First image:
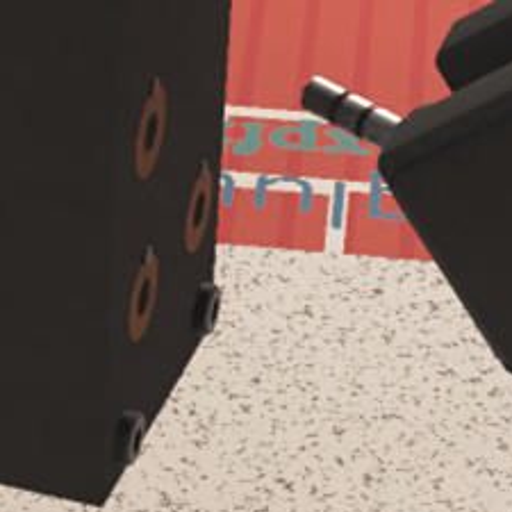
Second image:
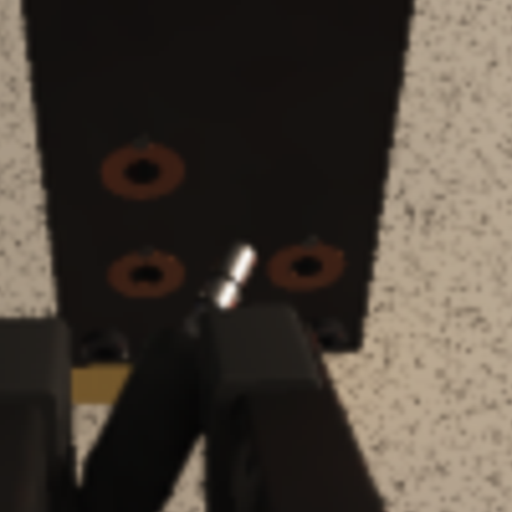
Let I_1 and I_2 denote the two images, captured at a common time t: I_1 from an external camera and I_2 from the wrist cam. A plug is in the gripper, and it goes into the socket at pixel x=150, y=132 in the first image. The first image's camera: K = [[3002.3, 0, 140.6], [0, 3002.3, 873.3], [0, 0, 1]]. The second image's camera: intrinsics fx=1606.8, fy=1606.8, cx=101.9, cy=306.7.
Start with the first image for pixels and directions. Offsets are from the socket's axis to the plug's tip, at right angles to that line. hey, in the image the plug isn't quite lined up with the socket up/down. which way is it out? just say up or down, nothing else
up

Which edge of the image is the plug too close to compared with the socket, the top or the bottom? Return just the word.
top

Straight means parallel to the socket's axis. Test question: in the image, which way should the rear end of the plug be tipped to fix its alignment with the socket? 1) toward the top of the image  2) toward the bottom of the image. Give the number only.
1

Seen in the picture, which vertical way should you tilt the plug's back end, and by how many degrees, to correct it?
Up, 13.2°

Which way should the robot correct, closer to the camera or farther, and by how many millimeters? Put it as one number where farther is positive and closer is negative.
-7.2 mm

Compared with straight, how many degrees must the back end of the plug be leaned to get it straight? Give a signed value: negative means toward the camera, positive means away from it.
+22.8°

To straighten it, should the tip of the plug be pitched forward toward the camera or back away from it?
The tip should be pitched forward toward the camera.
